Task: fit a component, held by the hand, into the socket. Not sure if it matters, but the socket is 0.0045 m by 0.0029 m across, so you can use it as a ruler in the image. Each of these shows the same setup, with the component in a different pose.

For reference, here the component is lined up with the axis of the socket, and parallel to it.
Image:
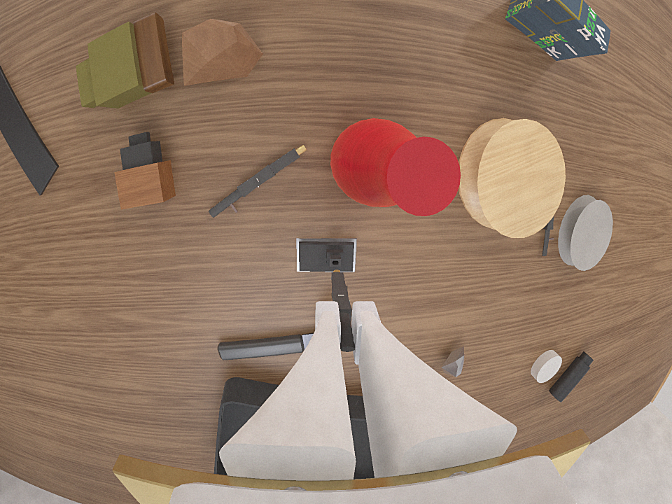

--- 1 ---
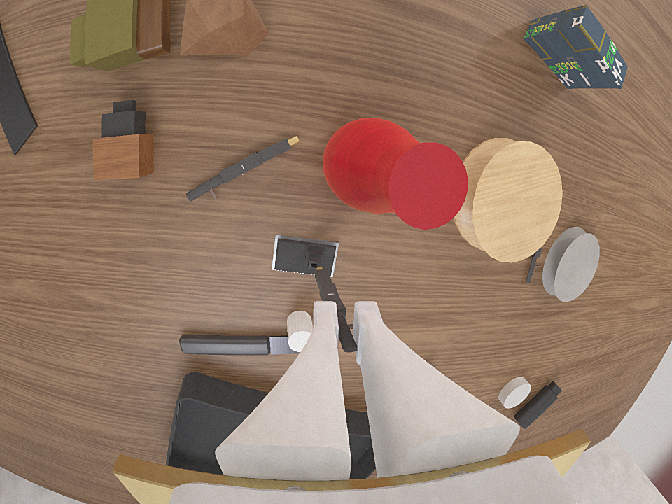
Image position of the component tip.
(319, 269)

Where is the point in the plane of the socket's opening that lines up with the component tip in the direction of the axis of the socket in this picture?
(319, 267)

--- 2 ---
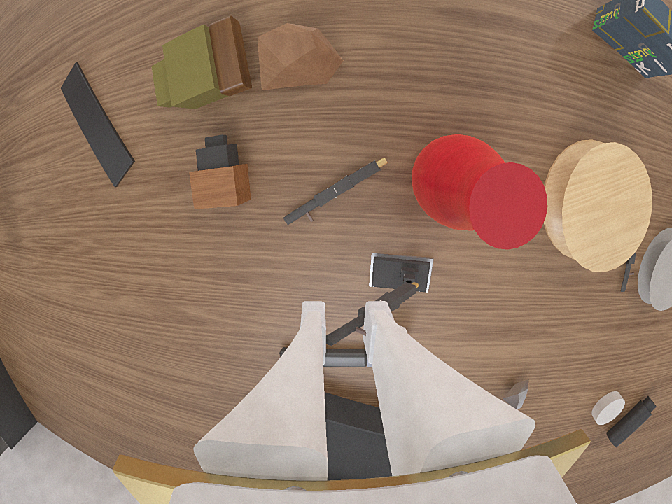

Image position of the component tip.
(415, 284)

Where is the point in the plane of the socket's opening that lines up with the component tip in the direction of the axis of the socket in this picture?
(415, 276)

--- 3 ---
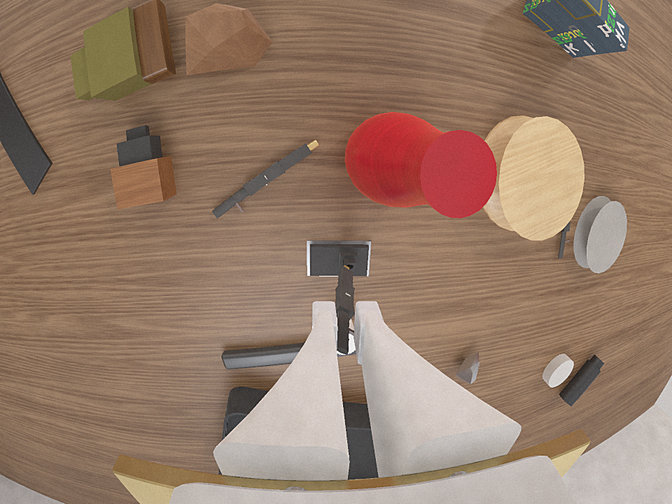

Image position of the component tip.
(346, 267)

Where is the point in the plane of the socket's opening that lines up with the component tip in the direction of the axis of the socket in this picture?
(346, 267)

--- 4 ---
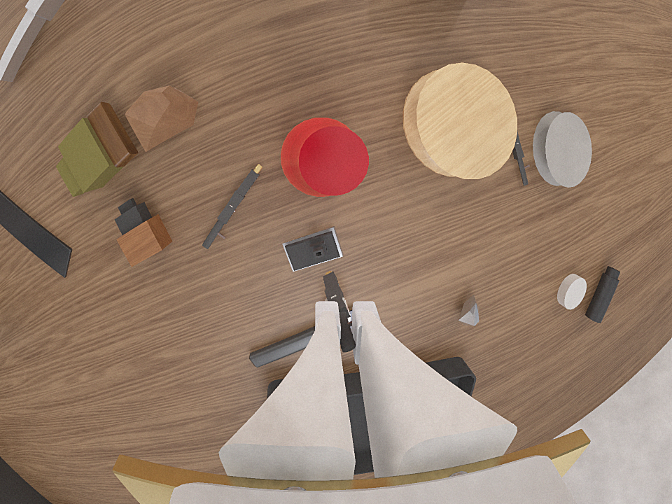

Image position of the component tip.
(328, 273)

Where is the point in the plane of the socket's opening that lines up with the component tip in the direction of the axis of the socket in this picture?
(327, 251)

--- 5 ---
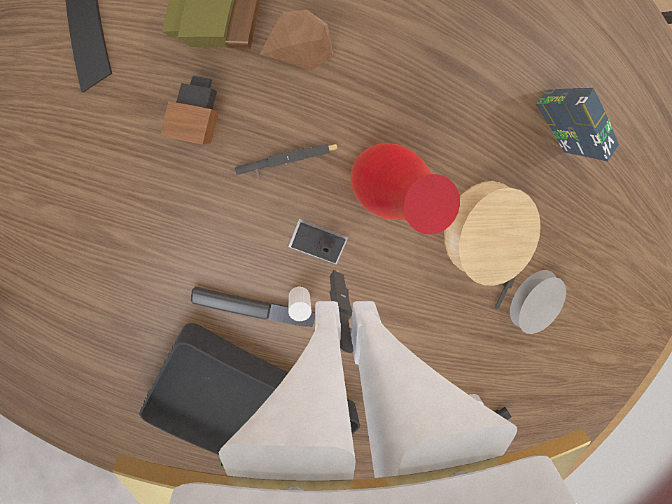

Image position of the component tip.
(336, 271)

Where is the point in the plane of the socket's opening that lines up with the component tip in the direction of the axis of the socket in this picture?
(332, 247)

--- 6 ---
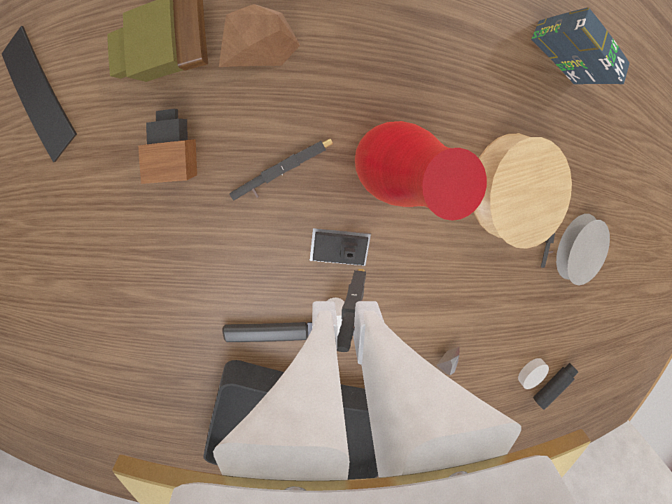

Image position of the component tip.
(360, 270)

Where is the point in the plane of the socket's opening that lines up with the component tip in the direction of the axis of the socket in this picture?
(356, 255)

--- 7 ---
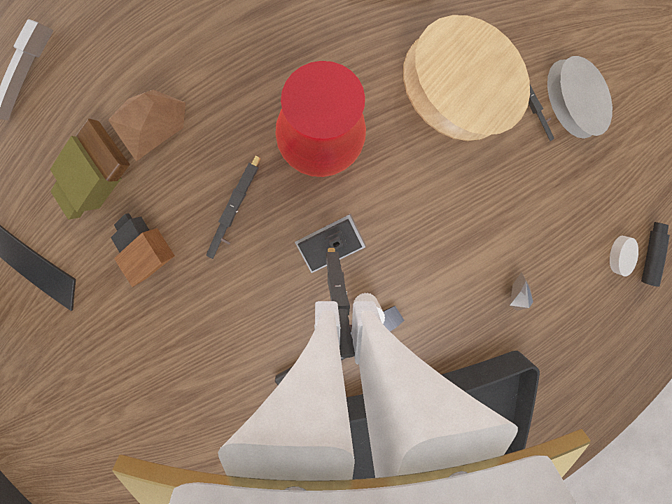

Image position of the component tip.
(331, 249)

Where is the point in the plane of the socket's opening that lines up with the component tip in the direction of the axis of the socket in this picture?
(331, 245)
